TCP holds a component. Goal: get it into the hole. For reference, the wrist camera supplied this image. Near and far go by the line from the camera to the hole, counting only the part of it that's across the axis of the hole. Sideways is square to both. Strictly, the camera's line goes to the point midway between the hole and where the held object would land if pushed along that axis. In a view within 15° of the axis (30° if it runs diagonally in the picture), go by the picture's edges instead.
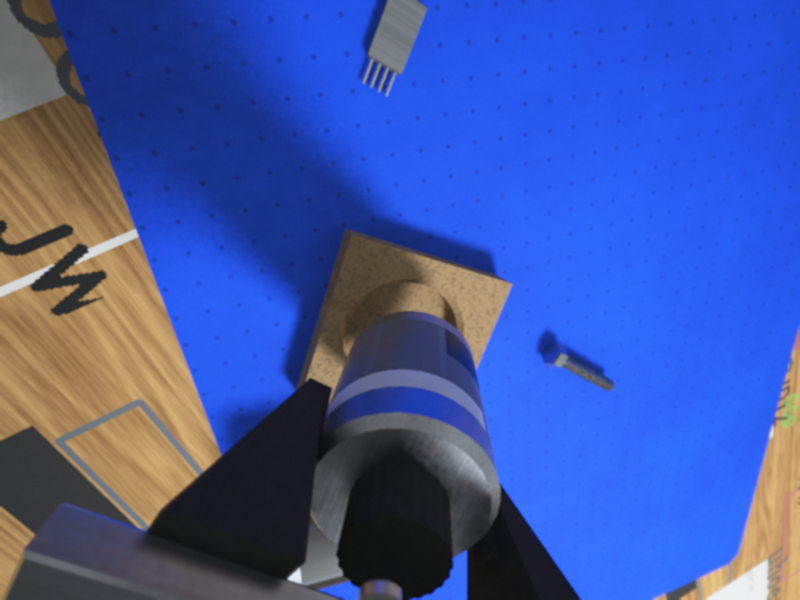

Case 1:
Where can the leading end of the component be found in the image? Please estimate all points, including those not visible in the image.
(411, 366)

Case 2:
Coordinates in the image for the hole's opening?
(404, 341)

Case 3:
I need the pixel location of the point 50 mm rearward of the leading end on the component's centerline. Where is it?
(400, 485)

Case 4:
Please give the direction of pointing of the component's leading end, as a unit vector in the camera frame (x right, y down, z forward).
[0.07, -0.35, 0.93]

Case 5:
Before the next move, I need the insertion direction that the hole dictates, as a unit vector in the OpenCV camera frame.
[-0.28, -0.33, 0.90]

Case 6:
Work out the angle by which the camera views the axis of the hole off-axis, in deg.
30.3°

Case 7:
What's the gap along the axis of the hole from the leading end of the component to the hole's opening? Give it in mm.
13.6 mm

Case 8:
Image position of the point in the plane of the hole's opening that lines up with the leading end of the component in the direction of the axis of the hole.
(399, 348)

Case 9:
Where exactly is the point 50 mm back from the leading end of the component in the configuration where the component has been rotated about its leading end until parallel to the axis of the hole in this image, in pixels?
(482, 476)

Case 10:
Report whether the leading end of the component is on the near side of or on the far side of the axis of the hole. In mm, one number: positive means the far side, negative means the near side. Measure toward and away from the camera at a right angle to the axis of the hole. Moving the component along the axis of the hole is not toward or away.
1.0

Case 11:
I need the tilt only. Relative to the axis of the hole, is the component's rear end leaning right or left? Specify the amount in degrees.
left, 17.6°

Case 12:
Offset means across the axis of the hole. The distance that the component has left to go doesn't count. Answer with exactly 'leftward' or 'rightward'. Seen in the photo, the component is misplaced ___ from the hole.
leftward

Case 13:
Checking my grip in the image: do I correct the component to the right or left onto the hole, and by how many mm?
Right, 2.6 mm
